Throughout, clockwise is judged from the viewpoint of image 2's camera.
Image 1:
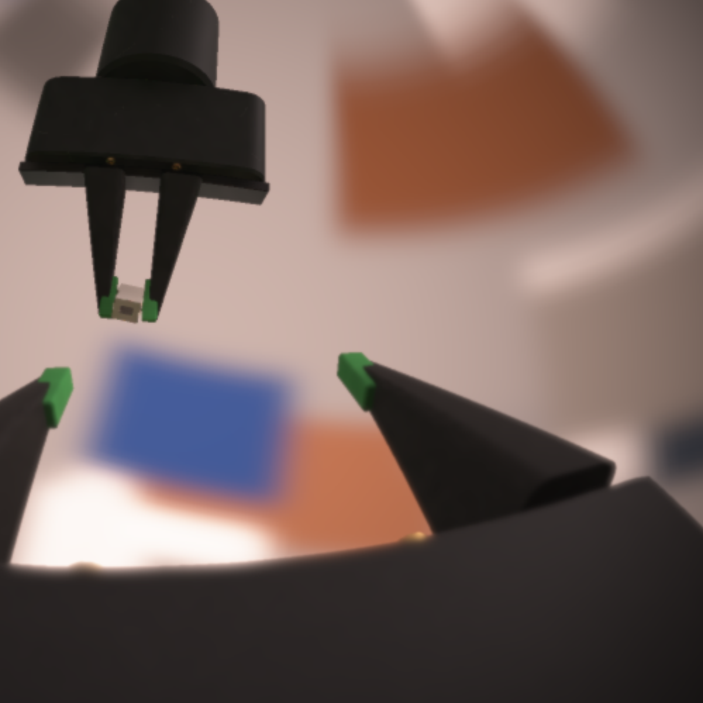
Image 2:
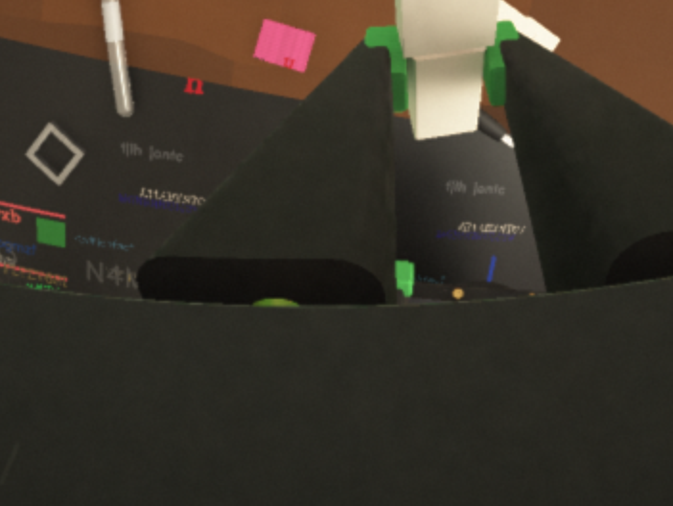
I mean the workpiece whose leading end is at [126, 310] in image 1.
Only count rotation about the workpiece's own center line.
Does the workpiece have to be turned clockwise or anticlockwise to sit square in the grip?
Clockwise
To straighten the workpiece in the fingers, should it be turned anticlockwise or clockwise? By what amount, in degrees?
Clockwise, 7°
